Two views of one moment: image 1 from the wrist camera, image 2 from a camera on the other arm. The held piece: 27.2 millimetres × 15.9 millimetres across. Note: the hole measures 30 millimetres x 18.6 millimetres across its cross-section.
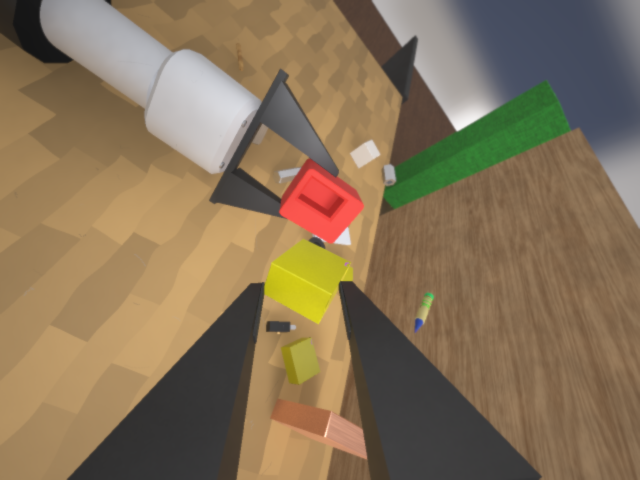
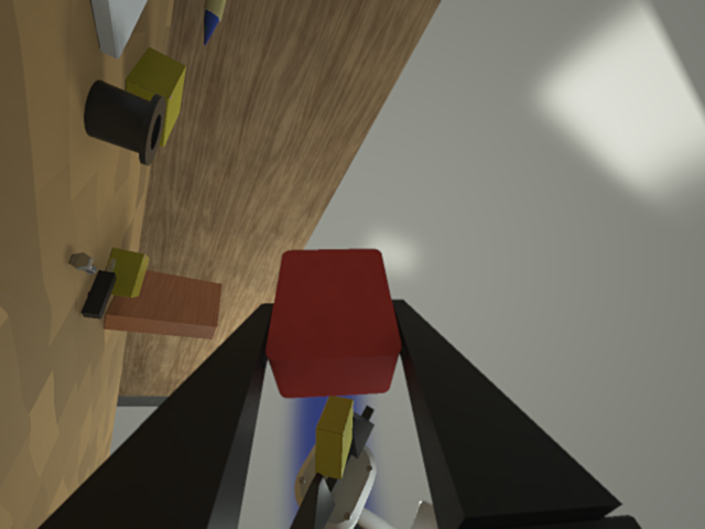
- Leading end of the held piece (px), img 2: [335, 412]
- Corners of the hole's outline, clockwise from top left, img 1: [312, 178], [345, 201], [330, 219], [297, 199]
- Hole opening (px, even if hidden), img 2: [348, 346]
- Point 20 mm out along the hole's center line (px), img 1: [323, 211]
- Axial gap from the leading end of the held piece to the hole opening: 71.1 mm
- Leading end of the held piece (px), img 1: [321, 262]
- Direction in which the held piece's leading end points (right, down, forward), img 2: [0.04, -0.96, -0.29]

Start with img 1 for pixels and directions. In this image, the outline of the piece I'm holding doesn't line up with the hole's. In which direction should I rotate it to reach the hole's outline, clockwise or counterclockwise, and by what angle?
Clockwise, 17°.

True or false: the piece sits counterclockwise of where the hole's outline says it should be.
True.
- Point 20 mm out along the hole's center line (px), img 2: [347, 368]
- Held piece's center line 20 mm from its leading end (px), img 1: [307, 279]

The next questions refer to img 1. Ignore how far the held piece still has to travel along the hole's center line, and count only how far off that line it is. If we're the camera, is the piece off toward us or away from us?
away from us

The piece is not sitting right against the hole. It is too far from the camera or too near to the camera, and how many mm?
Too far from the camera, by 3.5 mm.

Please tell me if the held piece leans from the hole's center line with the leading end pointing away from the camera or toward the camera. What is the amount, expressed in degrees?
Away, 17°

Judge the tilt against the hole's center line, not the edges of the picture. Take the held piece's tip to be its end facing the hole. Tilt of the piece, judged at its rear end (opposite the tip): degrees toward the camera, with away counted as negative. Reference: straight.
17°
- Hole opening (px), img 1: [321, 200]
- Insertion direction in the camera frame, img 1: [-0.07, -0.53, 0.85]

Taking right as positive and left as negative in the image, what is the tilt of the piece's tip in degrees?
21°

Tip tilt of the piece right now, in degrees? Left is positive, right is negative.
-21°
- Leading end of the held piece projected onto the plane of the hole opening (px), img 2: [334, 350]
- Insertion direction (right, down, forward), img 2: [0.03, -0.73, -0.69]
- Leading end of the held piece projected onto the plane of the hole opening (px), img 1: [315, 205]

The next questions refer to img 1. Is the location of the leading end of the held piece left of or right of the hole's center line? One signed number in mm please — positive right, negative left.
-5.4

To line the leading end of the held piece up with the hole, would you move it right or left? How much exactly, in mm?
Right, 5.4 mm

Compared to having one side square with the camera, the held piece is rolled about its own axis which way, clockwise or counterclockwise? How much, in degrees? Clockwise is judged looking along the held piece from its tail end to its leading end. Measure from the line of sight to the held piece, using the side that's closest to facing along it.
Counterclockwise, 16°
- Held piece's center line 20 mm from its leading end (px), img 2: [335, 438]

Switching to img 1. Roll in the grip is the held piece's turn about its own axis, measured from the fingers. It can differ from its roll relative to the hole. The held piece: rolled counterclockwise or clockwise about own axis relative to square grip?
Clockwise
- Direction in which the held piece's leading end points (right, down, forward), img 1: [0.33, -0.29, 0.90]

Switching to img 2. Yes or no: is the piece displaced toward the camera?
Yes

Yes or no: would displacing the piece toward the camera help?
No
